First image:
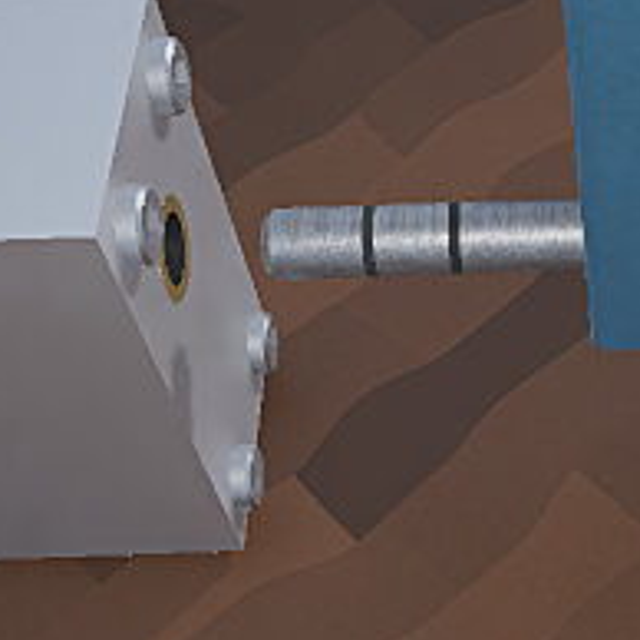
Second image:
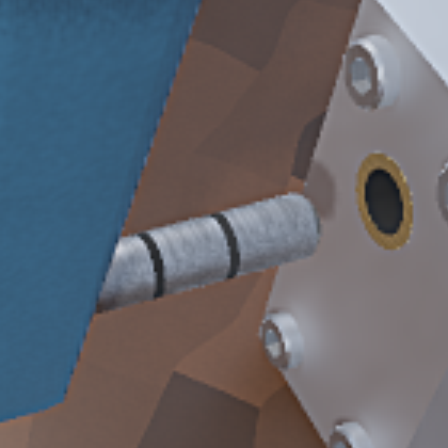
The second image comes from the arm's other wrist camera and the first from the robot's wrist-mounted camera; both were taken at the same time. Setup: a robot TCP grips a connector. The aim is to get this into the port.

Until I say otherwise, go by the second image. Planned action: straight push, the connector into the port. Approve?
Yes. It's lined up and straight, so guide it straight in.
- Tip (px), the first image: (265,245)
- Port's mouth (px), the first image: (174,249)
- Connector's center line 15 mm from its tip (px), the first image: (434,239)
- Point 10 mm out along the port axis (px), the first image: (287,244)
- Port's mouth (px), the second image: (383,201)
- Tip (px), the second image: (309,223)
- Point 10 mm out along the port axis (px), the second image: (290,226)
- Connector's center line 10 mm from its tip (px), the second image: (213,248)
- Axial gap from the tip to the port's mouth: 8.1 mm
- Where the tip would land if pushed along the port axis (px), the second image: (384,203)
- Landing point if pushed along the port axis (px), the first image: (174,248)
